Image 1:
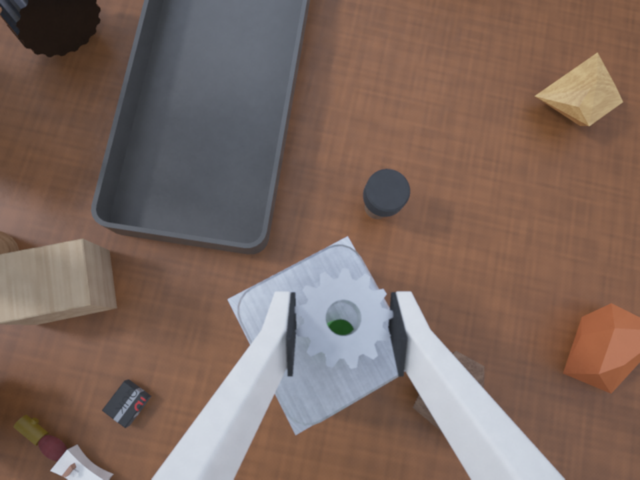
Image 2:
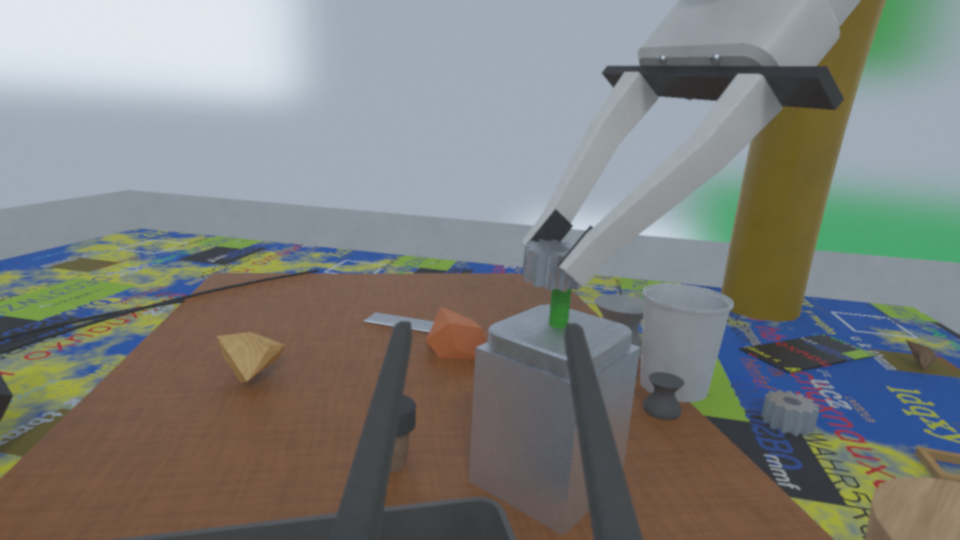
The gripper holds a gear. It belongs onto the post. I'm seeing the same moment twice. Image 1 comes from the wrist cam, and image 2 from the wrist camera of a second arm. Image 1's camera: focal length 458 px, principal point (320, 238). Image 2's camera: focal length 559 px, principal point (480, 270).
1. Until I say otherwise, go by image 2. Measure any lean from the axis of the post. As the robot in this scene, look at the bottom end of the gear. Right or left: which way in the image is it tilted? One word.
left
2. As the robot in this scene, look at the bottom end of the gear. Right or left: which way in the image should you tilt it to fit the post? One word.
right
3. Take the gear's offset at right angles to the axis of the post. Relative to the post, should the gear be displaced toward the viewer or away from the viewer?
Away from the viewer
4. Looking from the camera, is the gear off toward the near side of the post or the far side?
Near side
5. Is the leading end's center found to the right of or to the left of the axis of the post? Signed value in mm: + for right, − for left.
-4.0
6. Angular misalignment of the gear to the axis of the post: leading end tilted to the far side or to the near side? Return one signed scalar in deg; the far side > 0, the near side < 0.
3
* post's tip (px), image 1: (340, 333)
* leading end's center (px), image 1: (341, 319)
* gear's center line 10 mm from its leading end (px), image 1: (342, 318)
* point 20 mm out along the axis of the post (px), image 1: (347, 333)
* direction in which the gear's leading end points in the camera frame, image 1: [0.00, 0.20, 0.98]
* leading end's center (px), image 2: (553, 279)
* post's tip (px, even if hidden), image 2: (562, 281)
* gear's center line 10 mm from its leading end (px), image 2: (556, 259)
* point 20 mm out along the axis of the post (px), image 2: (566, 239)
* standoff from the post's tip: 1.0 mm
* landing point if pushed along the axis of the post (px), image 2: (553, 281)
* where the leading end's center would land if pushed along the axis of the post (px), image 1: (341, 319)
